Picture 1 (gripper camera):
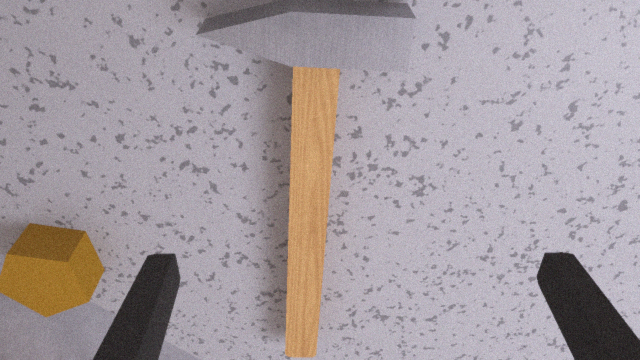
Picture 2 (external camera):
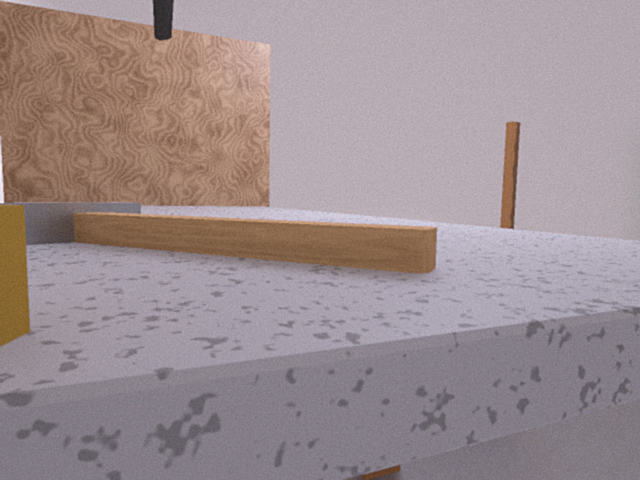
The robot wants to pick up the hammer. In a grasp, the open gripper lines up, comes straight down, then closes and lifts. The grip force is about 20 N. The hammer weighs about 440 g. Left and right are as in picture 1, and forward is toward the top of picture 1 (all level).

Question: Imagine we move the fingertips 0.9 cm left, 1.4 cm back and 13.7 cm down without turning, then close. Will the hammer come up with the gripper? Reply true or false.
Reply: true

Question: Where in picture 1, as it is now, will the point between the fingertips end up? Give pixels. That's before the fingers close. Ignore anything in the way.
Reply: (321, 98)

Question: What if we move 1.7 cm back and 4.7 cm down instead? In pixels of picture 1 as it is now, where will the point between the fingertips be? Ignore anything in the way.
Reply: (349, 210)

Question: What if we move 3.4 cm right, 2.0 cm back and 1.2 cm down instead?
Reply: (463, 284)

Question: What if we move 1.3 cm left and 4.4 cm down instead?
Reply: (312, 174)

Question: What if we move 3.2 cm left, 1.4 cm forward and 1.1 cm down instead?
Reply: (240, 199)
